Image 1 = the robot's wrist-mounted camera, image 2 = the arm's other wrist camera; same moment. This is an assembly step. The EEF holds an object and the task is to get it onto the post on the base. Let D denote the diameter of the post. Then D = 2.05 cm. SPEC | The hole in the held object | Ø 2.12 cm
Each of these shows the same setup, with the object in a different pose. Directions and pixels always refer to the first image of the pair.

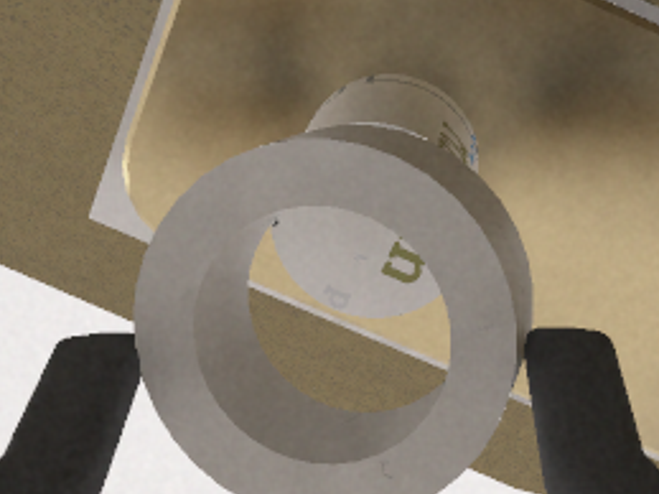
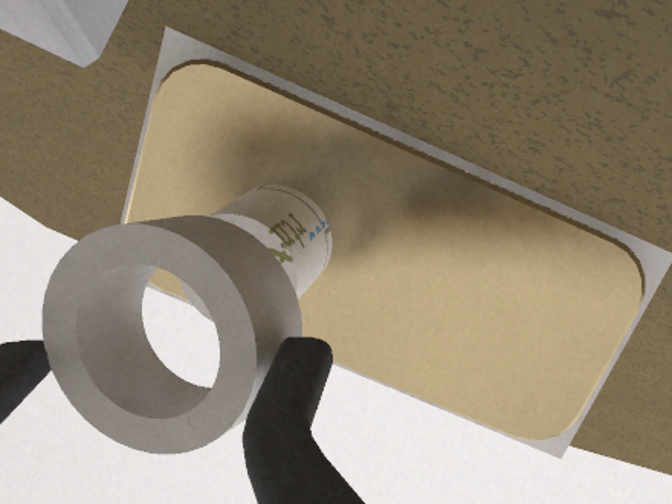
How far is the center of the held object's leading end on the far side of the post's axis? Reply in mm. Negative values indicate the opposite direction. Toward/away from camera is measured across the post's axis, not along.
2

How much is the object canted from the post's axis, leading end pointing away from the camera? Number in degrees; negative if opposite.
7

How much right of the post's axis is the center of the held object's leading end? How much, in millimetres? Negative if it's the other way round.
1

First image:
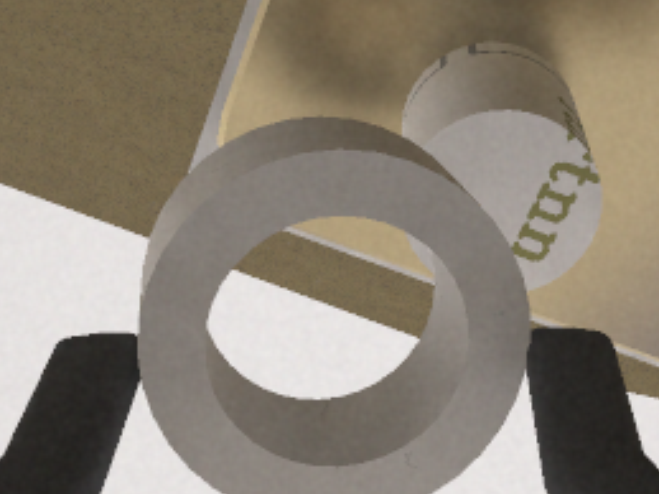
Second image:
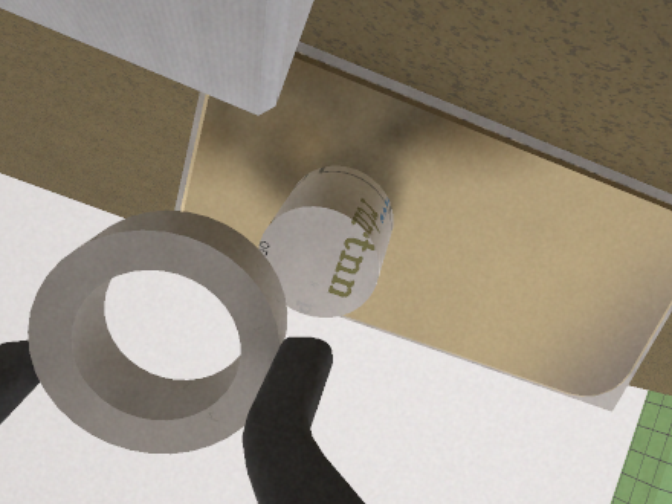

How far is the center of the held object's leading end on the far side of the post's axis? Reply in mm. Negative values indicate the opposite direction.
0

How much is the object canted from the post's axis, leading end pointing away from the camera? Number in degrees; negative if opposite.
10

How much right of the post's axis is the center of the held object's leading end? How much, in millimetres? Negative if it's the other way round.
-18

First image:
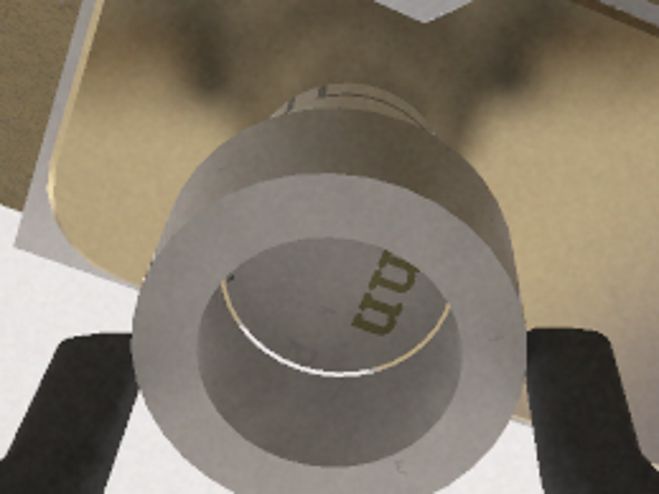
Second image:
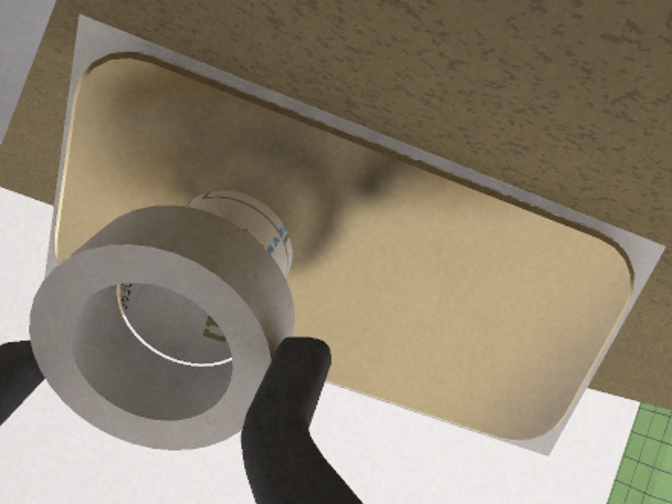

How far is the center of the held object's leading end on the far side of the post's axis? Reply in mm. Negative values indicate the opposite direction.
0

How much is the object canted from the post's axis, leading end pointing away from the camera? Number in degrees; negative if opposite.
0

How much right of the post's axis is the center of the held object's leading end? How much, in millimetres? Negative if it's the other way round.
0

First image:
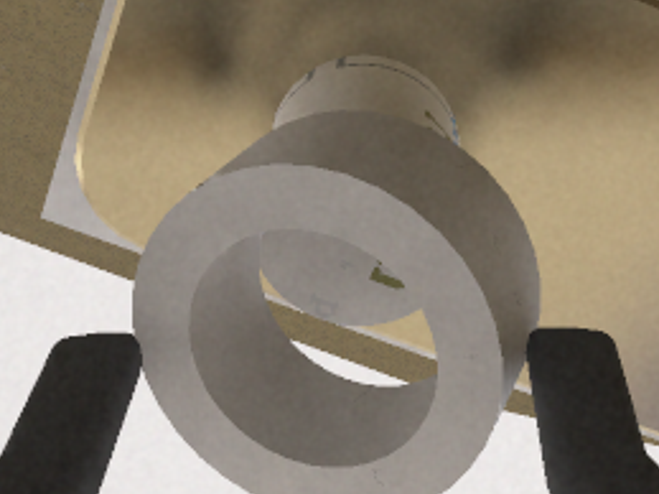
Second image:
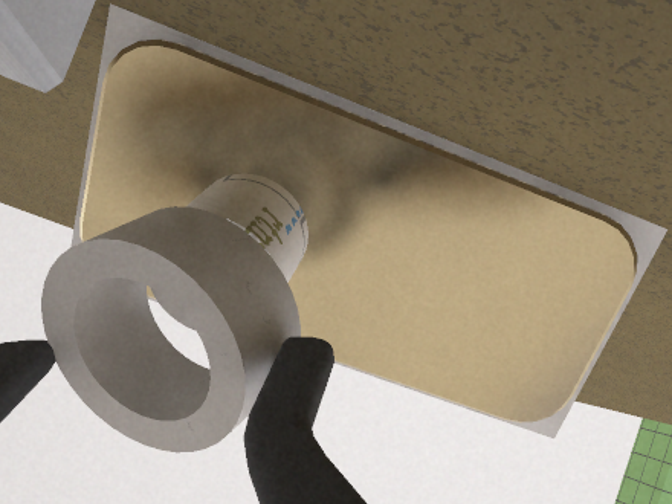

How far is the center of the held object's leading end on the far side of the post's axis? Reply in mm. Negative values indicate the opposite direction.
2

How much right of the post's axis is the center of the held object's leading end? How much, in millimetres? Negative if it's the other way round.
1

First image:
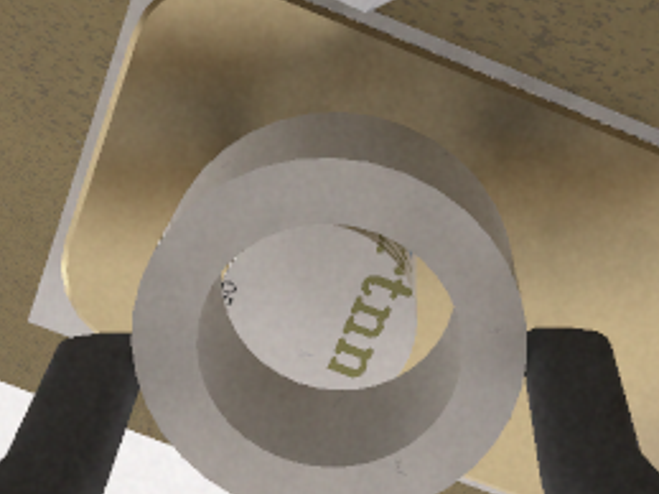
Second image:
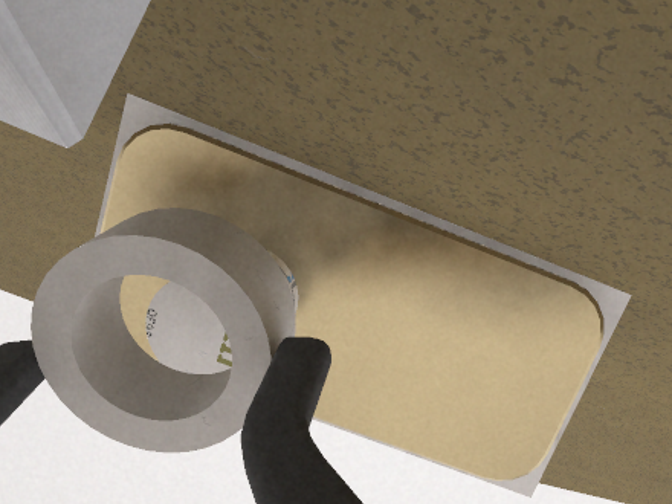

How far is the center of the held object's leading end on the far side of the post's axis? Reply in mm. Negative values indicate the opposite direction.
-9

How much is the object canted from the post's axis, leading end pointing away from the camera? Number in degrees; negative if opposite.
-3

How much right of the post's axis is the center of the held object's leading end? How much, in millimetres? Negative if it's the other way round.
2

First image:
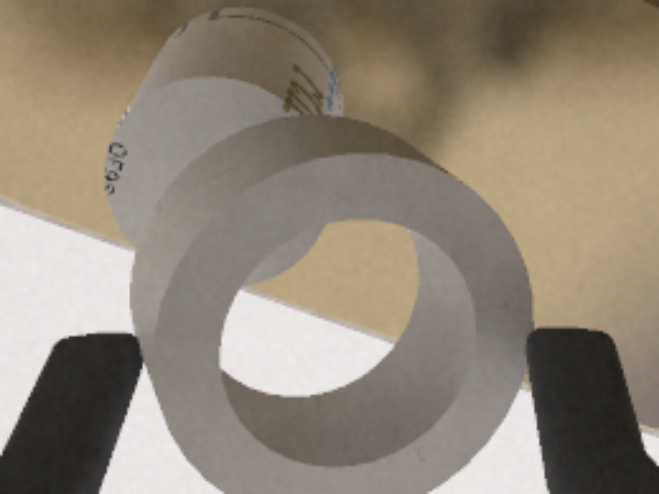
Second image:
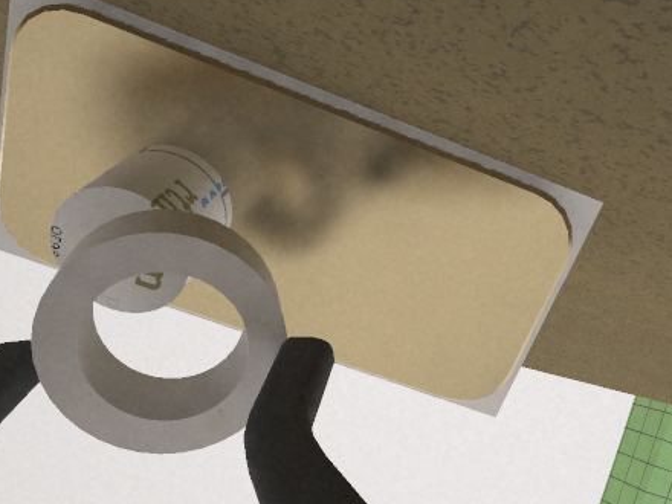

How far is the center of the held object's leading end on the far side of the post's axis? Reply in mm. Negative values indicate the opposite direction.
5

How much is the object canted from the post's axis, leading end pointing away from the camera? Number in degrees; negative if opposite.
12

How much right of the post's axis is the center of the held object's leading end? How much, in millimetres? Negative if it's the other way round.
10
